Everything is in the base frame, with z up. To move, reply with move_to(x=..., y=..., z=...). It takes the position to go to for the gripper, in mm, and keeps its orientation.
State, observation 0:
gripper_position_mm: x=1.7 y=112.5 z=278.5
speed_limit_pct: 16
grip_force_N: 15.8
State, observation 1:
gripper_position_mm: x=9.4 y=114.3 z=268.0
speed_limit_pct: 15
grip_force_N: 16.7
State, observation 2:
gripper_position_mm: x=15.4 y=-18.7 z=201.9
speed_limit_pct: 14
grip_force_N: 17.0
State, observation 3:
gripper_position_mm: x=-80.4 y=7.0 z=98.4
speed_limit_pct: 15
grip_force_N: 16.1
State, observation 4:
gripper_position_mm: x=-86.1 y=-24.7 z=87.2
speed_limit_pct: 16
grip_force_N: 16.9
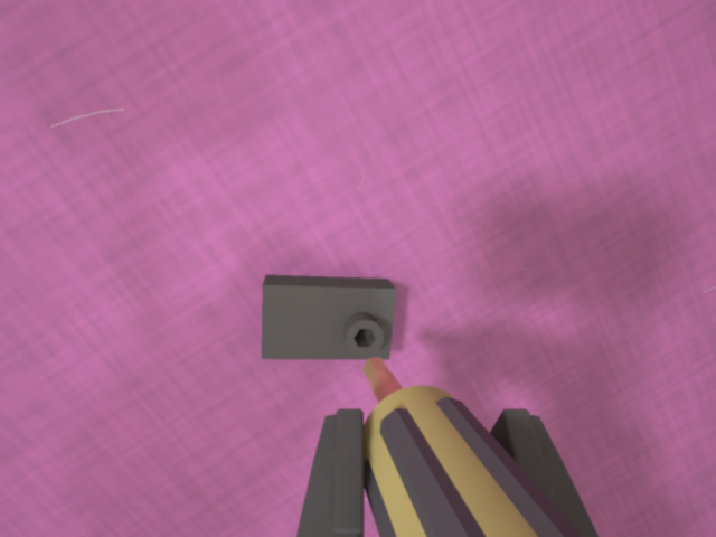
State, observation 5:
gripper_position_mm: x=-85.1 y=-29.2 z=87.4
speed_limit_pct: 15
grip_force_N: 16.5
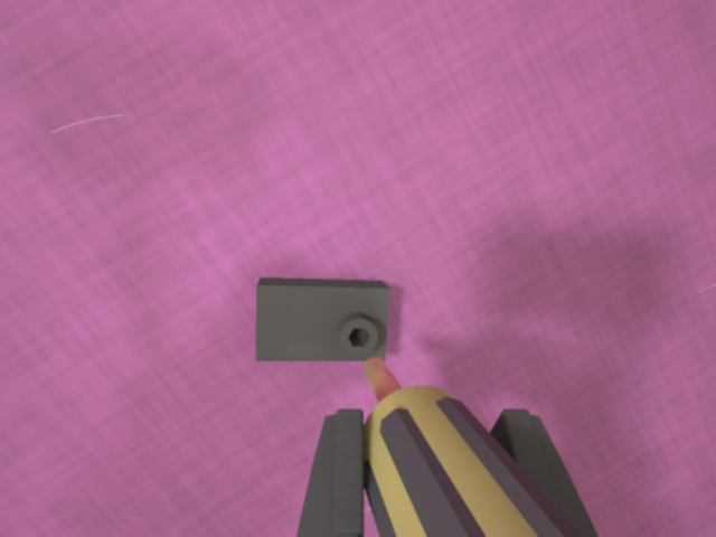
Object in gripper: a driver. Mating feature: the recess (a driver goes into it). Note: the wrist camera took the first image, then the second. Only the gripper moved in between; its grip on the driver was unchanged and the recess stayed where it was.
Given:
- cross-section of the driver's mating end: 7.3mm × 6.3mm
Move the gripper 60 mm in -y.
move_to(x=-85.1, y=-89.2, z=87.4)
